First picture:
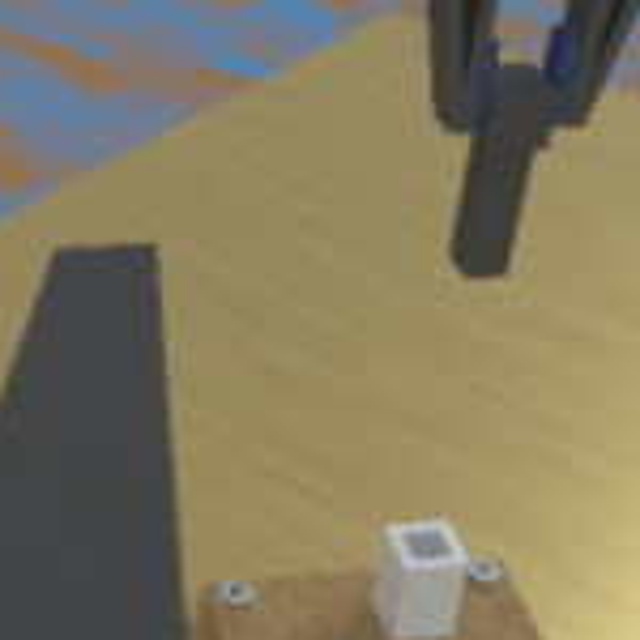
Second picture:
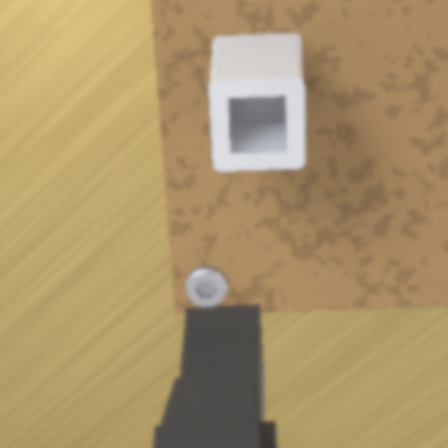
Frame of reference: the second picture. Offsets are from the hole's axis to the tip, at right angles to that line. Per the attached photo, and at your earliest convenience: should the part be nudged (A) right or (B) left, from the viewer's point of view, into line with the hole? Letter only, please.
A
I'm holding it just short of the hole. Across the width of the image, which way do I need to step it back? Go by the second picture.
To the right.
